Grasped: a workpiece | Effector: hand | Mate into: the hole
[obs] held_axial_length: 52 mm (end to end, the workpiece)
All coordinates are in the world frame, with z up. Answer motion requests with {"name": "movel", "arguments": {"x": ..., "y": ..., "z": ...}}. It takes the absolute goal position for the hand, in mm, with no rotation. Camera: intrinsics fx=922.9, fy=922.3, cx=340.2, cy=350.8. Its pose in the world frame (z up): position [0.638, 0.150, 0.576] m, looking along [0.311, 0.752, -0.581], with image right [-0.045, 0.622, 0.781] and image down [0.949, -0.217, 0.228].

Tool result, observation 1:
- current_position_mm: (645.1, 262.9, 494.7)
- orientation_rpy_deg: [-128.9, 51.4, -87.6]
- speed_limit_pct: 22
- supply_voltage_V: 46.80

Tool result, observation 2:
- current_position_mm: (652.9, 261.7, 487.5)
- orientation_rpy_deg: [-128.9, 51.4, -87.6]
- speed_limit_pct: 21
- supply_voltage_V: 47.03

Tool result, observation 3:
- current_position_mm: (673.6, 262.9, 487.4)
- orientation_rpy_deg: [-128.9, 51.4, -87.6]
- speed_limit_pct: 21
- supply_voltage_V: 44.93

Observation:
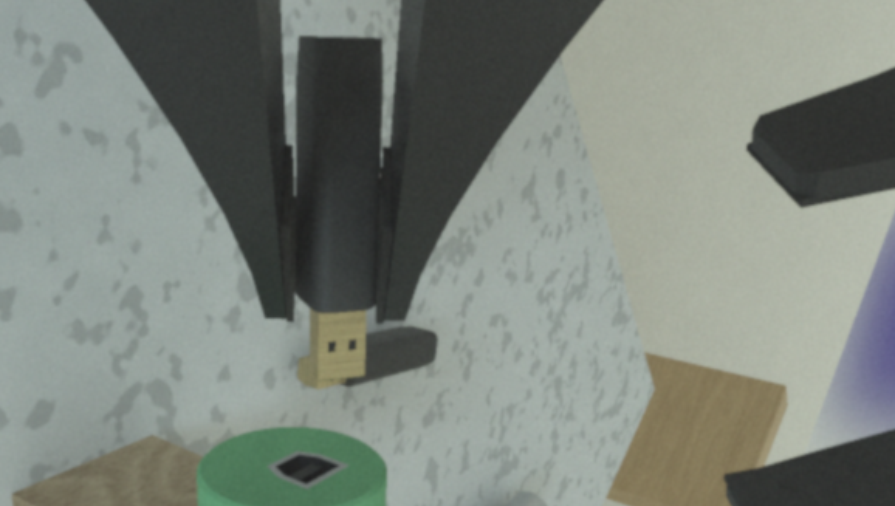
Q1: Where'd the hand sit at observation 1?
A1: (645.1, 262.9, 494.7)

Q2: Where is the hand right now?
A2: (673.6, 262.9, 487.4)

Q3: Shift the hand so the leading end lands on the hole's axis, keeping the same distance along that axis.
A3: {"name": "movel", "arguments": {"x": 673.9, "y": 256.9, "z": 486.5}}

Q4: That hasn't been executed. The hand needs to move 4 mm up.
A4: {"name": "movel", "arguments": {"x": 673.6, "y": 262.9, "z": 491.4}}
